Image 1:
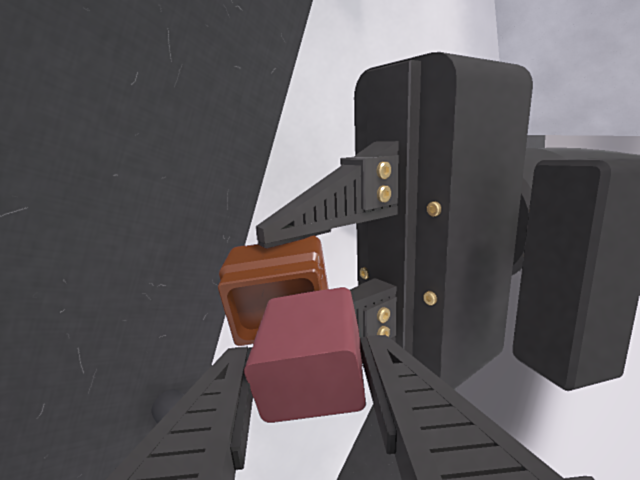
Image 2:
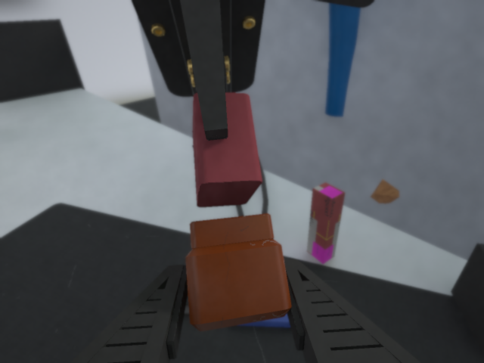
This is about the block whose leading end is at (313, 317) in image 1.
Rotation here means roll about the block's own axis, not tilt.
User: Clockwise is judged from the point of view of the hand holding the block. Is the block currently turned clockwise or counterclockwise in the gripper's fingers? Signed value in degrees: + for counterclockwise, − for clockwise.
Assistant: 9
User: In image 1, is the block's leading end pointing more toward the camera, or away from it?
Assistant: Away
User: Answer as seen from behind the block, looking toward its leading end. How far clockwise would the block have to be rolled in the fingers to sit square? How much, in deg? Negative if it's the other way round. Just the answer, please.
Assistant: 9
